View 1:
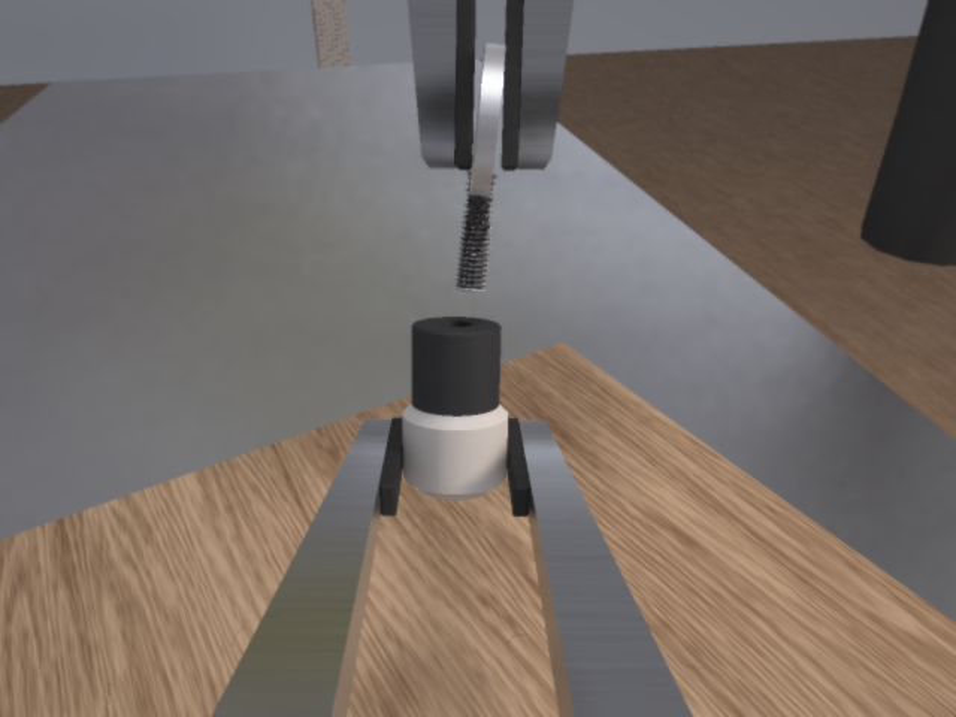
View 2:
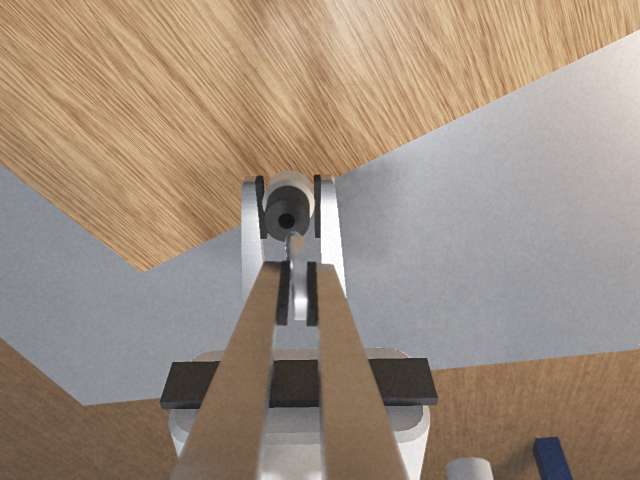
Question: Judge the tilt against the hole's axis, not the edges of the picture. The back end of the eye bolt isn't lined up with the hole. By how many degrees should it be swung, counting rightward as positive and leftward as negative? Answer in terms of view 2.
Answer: -5°
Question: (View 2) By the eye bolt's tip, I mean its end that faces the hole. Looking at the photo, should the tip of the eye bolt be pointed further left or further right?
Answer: It should be pointed further right.
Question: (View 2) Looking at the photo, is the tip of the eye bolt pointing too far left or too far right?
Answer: It's pointing too far left.
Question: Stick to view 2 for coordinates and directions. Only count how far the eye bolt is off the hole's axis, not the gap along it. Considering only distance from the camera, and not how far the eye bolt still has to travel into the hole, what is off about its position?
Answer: It is too far from the camera
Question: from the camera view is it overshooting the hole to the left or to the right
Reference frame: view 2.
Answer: to the right
